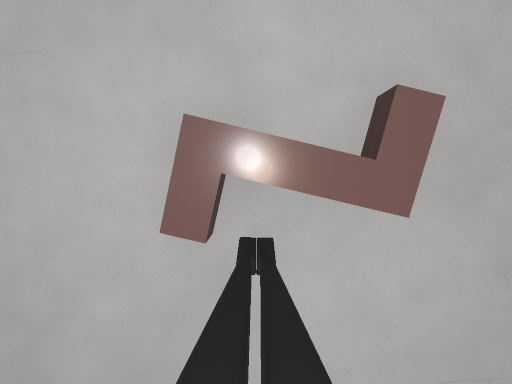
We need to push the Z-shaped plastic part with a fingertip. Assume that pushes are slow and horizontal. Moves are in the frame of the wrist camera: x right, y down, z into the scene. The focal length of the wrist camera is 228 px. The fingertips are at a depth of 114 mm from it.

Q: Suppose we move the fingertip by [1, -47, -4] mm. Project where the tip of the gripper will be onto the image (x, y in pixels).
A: [257, 147]

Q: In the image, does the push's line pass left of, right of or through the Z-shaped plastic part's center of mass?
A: Left of it

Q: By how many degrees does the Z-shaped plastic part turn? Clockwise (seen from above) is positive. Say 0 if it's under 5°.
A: 17
